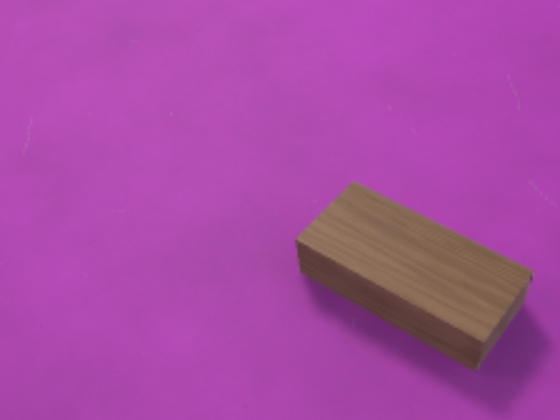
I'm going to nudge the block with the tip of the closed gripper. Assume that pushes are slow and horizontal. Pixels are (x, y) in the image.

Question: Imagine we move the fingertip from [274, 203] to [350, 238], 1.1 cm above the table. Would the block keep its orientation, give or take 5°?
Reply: Yes
